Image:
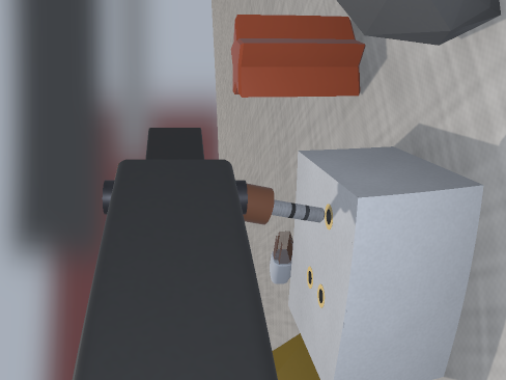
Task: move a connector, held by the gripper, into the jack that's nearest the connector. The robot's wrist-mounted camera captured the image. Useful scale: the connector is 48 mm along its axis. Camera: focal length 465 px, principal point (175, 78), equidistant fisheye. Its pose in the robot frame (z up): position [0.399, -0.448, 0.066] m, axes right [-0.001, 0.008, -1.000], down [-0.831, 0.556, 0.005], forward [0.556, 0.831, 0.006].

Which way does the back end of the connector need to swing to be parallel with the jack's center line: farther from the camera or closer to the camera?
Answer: Farther

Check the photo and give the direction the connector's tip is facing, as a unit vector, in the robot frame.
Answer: [-0.14, 0.21, -0.97]

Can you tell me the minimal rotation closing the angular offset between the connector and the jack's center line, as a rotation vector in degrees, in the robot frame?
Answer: [-12, -8, 0]

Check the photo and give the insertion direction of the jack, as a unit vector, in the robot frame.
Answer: [0.00, 0.00, -1.00]

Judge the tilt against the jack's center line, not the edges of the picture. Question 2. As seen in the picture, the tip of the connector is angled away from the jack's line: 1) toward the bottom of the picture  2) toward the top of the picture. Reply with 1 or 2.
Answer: 1
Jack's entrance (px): (328, 216)
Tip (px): (322, 215)
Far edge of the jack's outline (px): (326, 216)
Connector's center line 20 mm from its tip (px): (241, 201)
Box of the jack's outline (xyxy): [326, 208, 331, 224]
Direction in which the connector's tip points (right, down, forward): [0.97, 0.23, 0.08]
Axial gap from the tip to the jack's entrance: 1.5 mm
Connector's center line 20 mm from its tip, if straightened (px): (237, 219)
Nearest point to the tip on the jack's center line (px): (322, 217)
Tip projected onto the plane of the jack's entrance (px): (328, 215)
